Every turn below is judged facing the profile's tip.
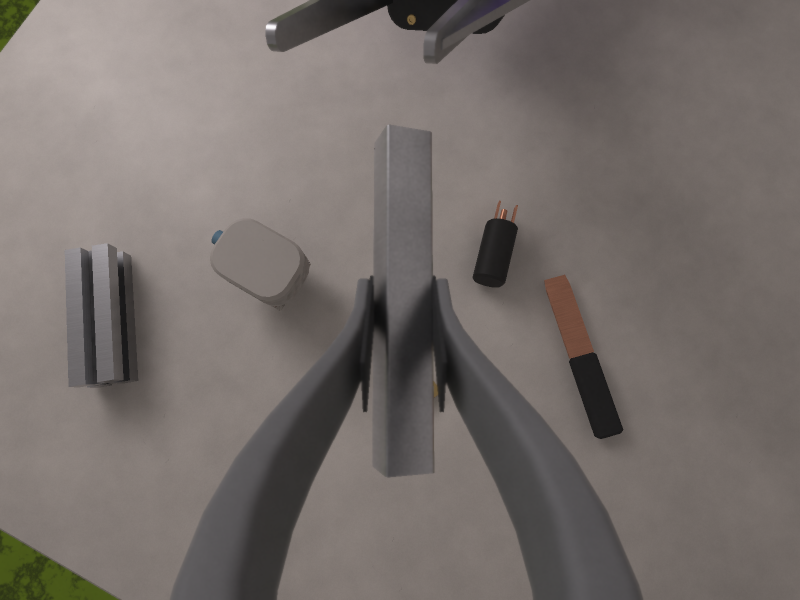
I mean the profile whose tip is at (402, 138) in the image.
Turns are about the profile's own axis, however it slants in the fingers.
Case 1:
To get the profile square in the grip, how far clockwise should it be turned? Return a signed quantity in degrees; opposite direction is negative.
+20
